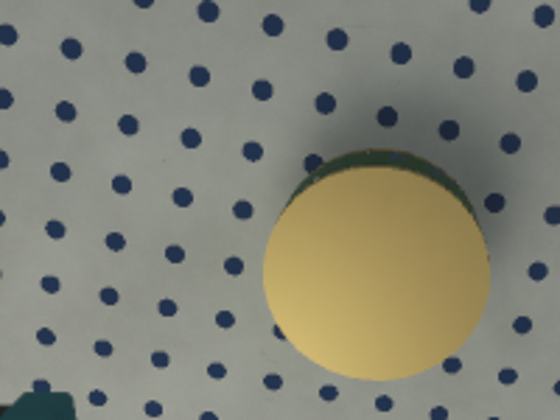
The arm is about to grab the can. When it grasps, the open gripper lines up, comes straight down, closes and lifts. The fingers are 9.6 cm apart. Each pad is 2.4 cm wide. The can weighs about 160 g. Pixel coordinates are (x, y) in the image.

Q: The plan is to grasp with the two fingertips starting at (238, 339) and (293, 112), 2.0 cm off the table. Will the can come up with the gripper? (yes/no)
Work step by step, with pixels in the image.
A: Way in: clear.
The fingers overlap it by 1.5 cm from their tips.
They meet a corner or a slope.
That's too steep for friction to hold.
Answer: no
